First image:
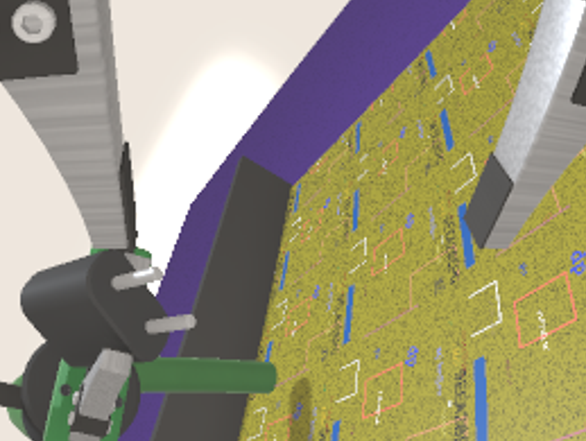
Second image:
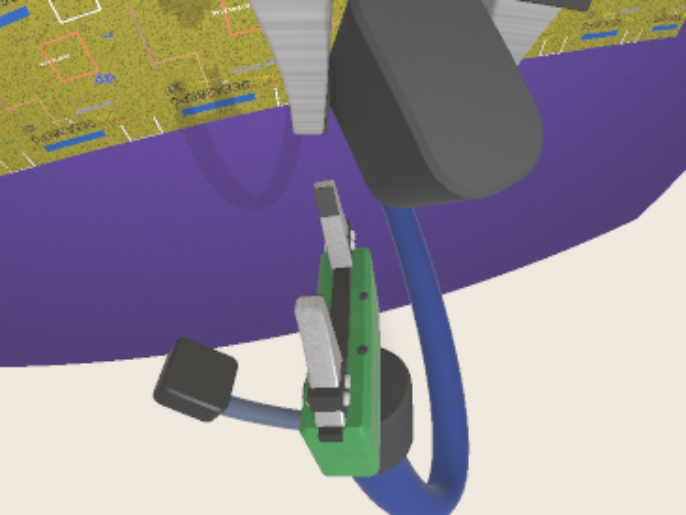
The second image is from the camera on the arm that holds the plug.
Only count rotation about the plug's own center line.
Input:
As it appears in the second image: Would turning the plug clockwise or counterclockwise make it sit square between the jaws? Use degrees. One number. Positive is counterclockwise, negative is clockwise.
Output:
-23
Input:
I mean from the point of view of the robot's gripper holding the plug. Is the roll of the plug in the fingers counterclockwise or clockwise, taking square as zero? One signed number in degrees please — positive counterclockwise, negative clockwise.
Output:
23
